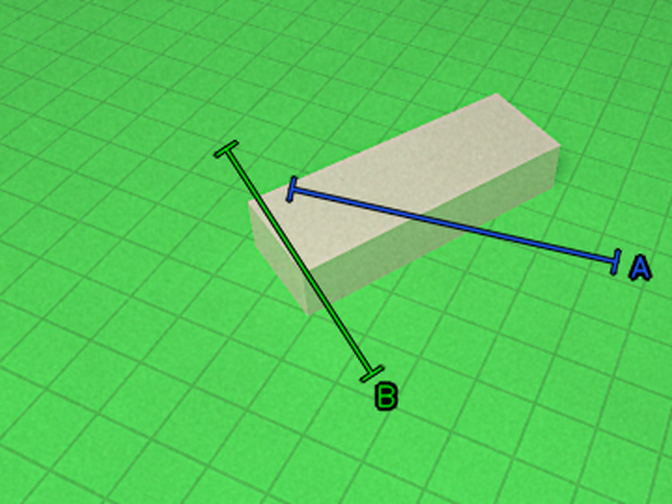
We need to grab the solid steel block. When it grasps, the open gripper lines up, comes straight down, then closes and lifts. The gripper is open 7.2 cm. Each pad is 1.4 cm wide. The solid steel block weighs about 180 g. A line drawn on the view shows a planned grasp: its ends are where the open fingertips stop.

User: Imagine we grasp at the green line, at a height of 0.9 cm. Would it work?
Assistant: Yes
